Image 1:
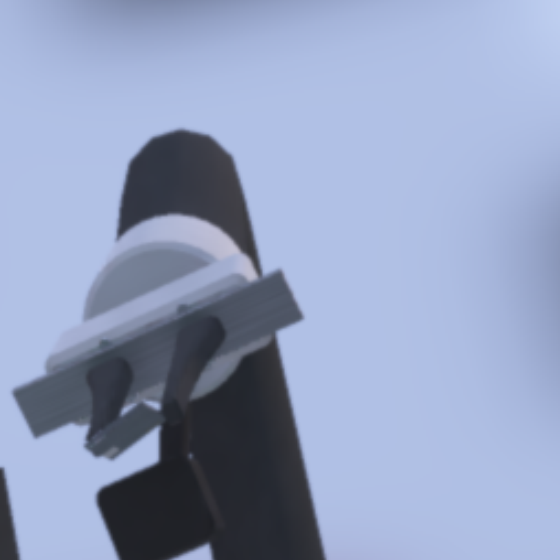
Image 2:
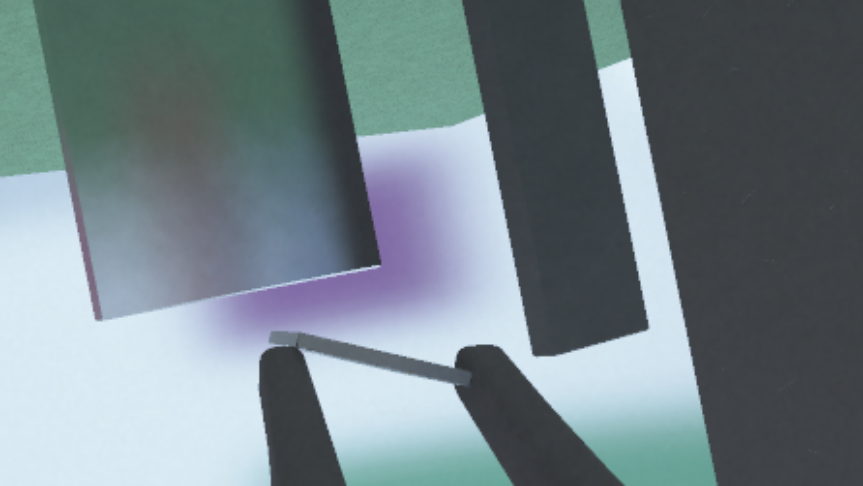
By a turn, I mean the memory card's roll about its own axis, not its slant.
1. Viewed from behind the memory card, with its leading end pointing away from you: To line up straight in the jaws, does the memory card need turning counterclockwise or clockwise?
counterclockwise
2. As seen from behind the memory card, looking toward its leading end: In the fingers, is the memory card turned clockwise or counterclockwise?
clockwise
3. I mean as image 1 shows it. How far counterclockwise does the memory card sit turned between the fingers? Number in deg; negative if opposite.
13
